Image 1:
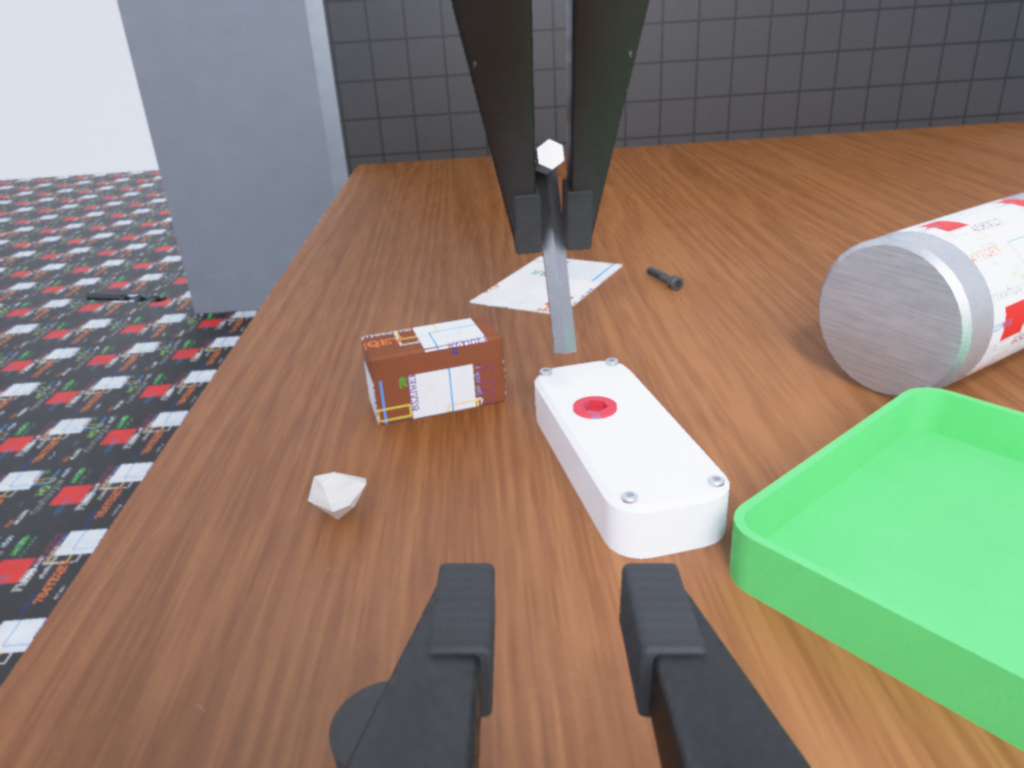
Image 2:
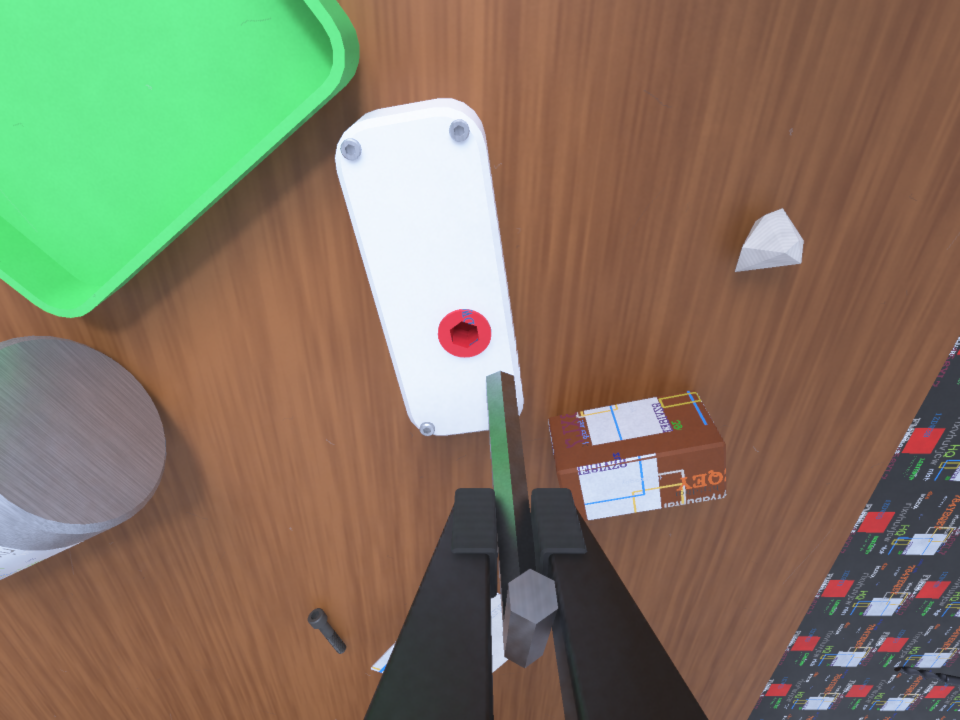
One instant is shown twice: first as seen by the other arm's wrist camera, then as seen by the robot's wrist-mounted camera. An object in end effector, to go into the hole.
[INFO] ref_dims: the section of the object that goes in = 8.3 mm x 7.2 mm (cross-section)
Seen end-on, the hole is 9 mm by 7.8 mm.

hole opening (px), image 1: (594, 405)
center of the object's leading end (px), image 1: (565, 352)
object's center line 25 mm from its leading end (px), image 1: (556, 276)
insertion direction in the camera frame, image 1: [0.05, 0.90, 0.44]
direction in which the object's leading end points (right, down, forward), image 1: [0.12, 0.98, 0.18]
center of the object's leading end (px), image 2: (499, 379)
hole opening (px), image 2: (464, 334)
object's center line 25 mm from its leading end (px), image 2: (507, 464)
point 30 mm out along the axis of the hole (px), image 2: (461, 397)
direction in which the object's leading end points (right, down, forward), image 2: [-0.05, -0.74, 0.67]
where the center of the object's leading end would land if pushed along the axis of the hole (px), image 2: (497, 340)
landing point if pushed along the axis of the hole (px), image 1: (566, 405)

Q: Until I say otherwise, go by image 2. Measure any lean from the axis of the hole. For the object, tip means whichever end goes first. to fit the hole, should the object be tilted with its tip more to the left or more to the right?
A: right

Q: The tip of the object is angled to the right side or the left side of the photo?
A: It is angled to the left side.

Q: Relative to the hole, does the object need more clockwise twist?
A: No.

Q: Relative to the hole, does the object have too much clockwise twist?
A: Yes.

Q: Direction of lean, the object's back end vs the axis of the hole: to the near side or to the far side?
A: far side

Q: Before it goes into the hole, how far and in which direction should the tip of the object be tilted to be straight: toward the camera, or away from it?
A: 16° away from the camera

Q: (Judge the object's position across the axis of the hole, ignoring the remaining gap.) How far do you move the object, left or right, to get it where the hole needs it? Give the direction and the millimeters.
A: 9.4 mm left

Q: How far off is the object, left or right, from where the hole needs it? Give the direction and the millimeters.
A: 9.4 mm right

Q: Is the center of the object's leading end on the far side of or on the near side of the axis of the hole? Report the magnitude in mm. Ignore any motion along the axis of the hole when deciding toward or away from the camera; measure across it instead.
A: far side, 1.9 mm

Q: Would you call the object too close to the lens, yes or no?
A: No
